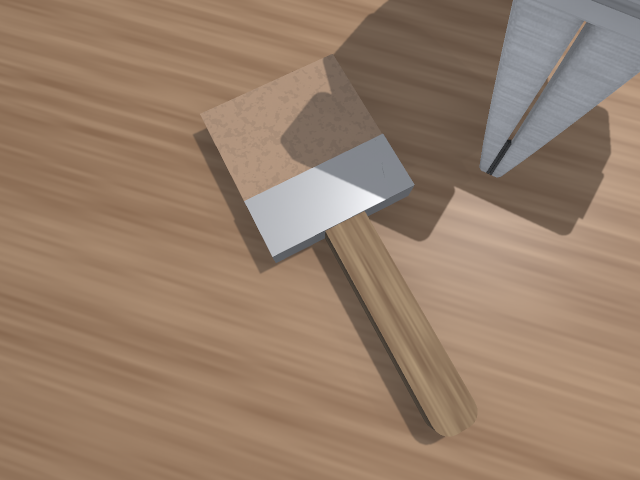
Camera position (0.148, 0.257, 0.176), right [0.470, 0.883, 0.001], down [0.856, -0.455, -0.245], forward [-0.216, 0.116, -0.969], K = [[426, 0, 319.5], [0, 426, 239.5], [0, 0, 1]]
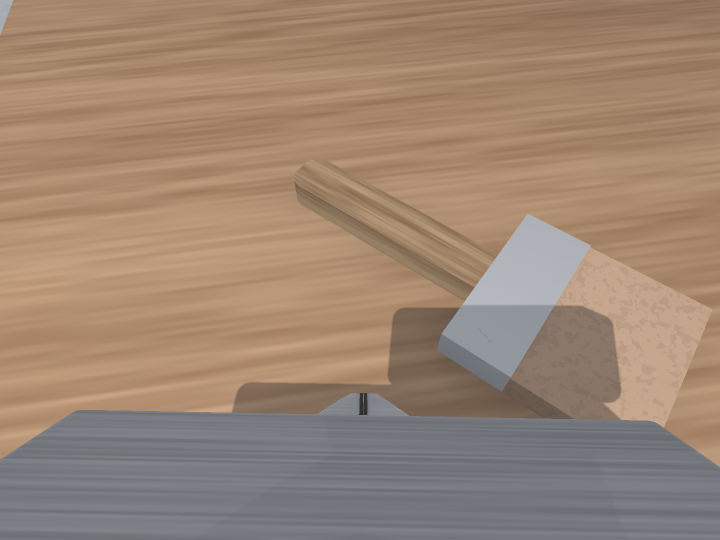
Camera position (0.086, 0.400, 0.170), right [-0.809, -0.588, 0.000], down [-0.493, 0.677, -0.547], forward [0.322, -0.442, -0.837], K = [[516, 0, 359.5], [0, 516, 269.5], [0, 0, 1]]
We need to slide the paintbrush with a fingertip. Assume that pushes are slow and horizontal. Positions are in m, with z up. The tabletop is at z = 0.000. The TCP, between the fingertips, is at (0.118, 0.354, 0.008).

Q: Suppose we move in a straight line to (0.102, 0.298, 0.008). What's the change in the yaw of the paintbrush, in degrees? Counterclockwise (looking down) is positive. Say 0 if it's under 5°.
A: 0
